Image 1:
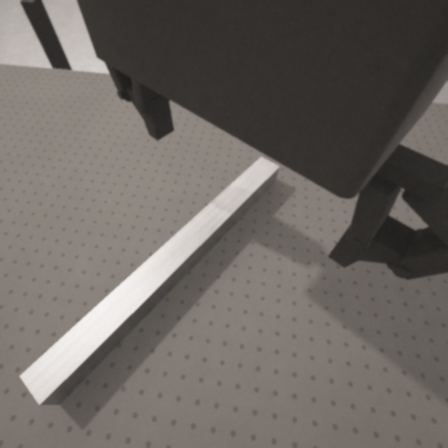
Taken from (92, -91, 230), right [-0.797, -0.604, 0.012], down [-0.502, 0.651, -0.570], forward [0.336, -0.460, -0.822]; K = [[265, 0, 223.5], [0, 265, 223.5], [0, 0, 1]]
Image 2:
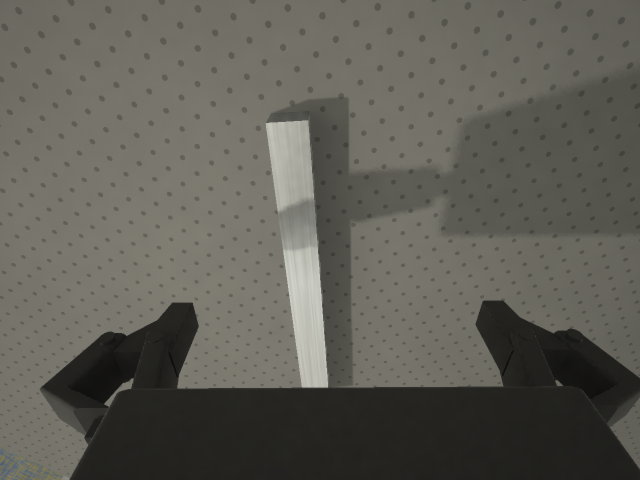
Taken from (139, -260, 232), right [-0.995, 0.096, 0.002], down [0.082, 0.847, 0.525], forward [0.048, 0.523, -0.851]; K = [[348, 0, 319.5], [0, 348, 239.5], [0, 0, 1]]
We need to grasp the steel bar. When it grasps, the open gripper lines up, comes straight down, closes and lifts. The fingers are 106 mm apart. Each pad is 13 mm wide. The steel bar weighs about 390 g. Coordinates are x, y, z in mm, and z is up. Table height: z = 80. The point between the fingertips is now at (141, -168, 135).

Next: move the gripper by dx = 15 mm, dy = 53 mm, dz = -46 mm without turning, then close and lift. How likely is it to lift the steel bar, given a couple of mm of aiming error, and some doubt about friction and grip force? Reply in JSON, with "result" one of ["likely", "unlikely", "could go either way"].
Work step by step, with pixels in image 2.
Open fingertips: (220, 328) and (406, 327)
Their height above the table: 10 mm
Way in: clear.
The fingers overlap it by 7 mm from their tips.
Width at the pads: 16 mm
Once gripped, the pads press on it head-on.
Weight: about 390 g
Center of mass: (306, 294), 24 mm horizontally from the middle of where it's gripped
The pads can hold that.
Answer: {"result": "likely"}

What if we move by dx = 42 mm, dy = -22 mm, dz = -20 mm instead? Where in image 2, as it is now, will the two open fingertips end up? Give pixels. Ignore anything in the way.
(90, 245) and (357, 243)

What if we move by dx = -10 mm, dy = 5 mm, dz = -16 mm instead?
(233, 293) and (485, 292)
